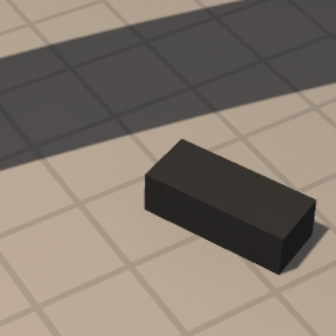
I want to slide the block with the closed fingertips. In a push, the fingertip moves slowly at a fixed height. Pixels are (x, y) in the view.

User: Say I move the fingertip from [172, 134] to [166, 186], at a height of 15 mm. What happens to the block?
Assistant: It slides, and turns counterclockwise by about 25° (seen from above).
